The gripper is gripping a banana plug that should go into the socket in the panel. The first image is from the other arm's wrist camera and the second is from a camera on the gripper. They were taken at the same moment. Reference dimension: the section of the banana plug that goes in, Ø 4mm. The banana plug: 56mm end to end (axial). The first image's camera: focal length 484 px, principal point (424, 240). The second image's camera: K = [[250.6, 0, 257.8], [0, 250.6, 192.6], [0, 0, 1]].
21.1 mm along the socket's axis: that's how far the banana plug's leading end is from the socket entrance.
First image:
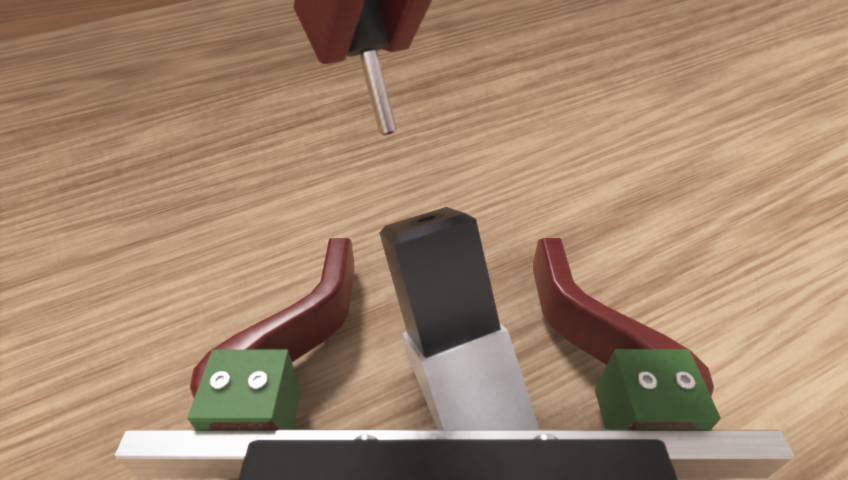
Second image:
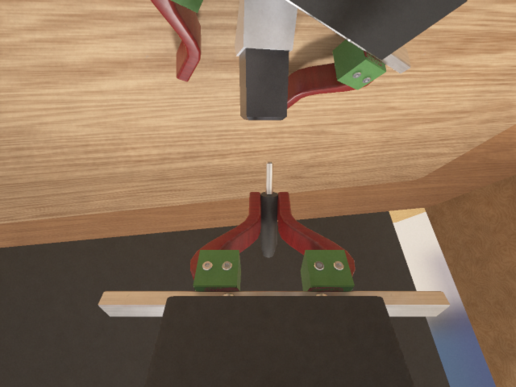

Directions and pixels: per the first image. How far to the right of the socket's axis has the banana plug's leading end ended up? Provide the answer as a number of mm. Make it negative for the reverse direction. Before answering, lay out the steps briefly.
Tip at (388, 134), socket at (426, 219)
Gap along the axis ≈ 21.1 mm
Pushed straight in, it lands at (412, 224)
Its miss has a component of 15.0 px to the left
Scale that way ≈ 4.27 px/mm
Offset = 15.0 / 4.27 = 3.5 mm
=> -3.5
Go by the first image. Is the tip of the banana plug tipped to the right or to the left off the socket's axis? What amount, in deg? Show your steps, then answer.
Tip at (388, 134)
20 mm back along its center line: (364, 40)
If it were straight, that would be at (364, 40)
The difference has a component of 0.0 px to the right
At about 4.74 px/mm, that's 0.0 / 4.74 = 0.0 mm
Its rear end leans asin(0.0 / 20) = 0° that way
=> 0 degrees
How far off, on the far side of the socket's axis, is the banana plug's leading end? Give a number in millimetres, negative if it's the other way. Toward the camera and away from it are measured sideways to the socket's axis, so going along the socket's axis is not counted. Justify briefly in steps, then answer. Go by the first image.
The first image: tip at (388, 134), socket at (426, 219)
The second image: tip at (269, 161), socket at (262, 120)
Let g be the gap along the axis, d the offset away from the first image's camera, and s the offset to the right in the first image
s ≈ -3.5 mm
In the first image it looks 20.2 mm out along the axis: 0.98 g + 0.21 d = 20.2
In the second image it looks 4.1 mm across the axis (right is positive): -0.47 d - 0.88 s = 4.1
Solving: g = 21.1 mm, d = -2.2 mm
=> -2.2
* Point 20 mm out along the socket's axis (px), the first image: (405, 135)
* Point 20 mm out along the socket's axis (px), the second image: (261, 159)
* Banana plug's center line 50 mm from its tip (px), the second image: (268, 245)
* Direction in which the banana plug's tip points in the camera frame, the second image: [0.00, -0.95, -0.32]
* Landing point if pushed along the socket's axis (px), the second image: (270, 120)
